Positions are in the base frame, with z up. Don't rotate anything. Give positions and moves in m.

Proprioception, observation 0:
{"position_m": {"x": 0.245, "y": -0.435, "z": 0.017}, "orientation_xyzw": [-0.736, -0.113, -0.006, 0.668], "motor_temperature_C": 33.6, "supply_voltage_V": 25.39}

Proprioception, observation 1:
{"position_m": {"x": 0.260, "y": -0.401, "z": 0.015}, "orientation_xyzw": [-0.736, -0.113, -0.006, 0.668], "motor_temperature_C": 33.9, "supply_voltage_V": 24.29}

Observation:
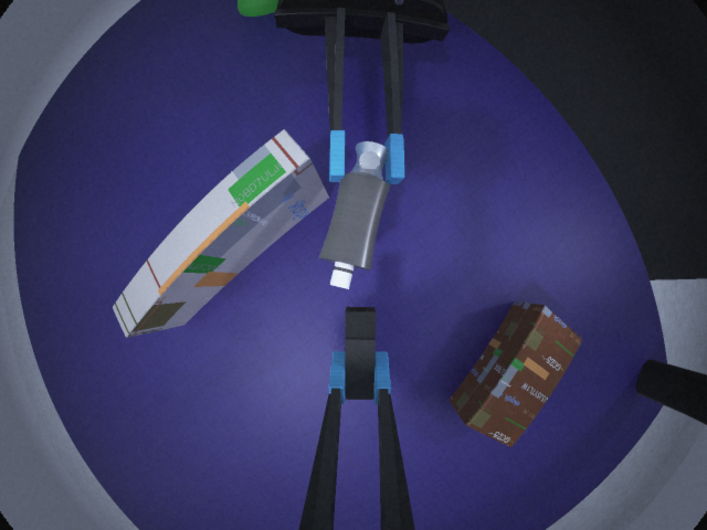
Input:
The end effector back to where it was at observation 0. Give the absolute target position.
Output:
{"x": 0.245, "y": -0.435, "z": 0.017}

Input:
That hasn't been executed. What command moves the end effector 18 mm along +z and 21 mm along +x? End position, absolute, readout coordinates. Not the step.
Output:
{"x": 0.281, "y": -0.401, "z": 0.033}
